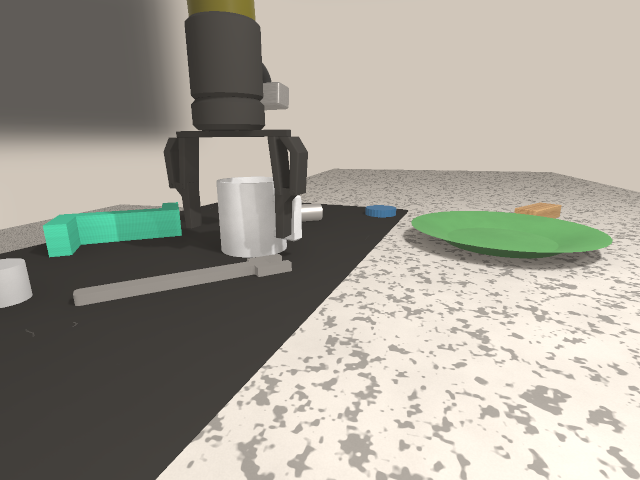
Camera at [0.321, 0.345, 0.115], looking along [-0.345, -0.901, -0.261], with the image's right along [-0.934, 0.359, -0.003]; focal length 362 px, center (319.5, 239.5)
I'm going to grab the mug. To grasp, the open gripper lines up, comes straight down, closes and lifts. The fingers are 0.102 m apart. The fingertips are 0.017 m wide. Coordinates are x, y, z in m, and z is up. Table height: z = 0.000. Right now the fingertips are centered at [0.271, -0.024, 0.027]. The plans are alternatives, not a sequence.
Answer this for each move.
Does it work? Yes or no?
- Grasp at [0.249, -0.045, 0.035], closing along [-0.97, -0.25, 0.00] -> Yes
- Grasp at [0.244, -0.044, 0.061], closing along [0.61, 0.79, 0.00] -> Yes
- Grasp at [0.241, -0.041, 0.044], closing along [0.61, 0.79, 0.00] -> Yes
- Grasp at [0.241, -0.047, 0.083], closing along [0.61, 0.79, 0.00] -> No
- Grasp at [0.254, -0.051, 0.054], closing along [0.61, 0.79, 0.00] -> Yes
